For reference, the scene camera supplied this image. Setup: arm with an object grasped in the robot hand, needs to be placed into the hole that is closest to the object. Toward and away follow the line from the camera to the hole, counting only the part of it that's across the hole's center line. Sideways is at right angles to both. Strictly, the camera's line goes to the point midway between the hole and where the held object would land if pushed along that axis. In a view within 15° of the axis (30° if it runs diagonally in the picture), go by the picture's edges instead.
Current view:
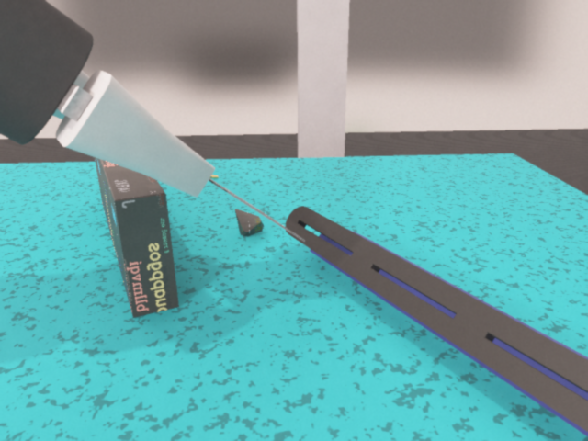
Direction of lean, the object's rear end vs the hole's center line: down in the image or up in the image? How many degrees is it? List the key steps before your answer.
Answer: Tip at [280, 224]
50 mm back along its center line: [211, 180]
If it were straight, that would be at [213, 182]
The difference has a component of 0.2 px up in the image
At about 2.0 px/mm, that's 0.2 / 2.0 = 0.1 mm
Its rear end leans asin(0.1 / 50) = 0° that way
=> 0 degrees
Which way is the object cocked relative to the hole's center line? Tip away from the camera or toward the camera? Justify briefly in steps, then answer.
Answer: Tip at [280, 224]
50 mm back along its center line: [211, 180]
If it were straight, that would be at [213, 182]
The difference has a component of 2.5 px away from the camera
At about 0.96 px/mm, that's 2.5 / 0.96 = 2.6 mm
Its rear end leans asin(2.6 / 50) = 3° that way, so its tip points toward the camera
=> toward
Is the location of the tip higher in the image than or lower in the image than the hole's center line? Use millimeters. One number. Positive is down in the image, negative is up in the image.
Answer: 7.6
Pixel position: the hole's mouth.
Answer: [322, 236]
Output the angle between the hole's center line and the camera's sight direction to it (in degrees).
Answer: 48 degrees
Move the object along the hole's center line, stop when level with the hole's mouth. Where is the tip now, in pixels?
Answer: [314, 246]
